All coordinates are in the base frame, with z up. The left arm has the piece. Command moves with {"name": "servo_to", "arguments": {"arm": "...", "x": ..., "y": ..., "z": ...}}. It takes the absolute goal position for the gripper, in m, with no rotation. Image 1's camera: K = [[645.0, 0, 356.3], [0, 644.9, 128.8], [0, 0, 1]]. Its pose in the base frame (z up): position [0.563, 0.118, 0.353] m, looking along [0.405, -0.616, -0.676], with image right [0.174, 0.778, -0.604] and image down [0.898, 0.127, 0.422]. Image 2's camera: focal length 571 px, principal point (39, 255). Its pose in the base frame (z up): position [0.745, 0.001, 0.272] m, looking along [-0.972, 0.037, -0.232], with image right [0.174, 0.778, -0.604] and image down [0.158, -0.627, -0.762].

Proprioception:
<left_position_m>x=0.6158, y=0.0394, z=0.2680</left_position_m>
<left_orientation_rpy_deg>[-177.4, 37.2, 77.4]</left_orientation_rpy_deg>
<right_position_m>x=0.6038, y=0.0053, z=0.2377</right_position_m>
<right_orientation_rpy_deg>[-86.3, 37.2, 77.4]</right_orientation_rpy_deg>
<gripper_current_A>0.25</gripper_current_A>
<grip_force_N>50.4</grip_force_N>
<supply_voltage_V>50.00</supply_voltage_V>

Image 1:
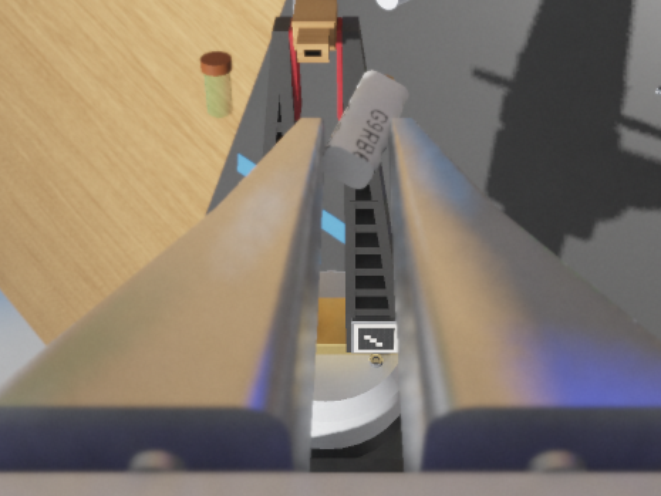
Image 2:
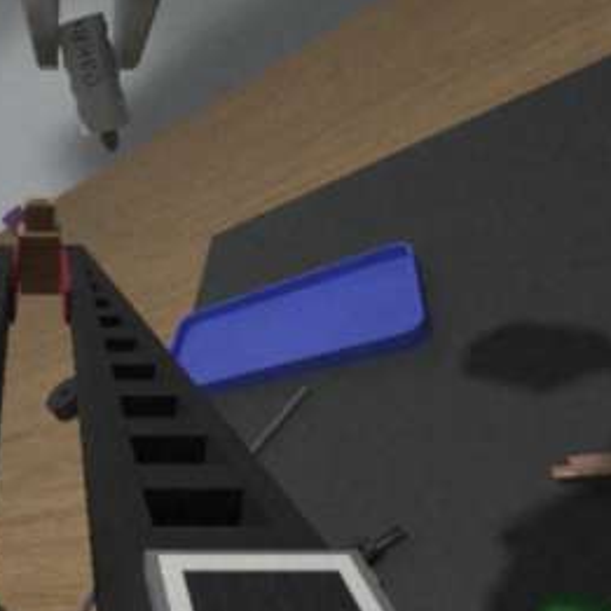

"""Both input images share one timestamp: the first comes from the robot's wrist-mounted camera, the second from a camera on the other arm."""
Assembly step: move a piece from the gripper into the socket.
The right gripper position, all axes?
x=0.6038, y=0.0053, z=0.2377
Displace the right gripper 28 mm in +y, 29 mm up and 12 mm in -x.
{"name": "servo_to", "arguments": {"arm": "right", "x": 0.5918, "y": 0.0333, "z": 0.2667}}
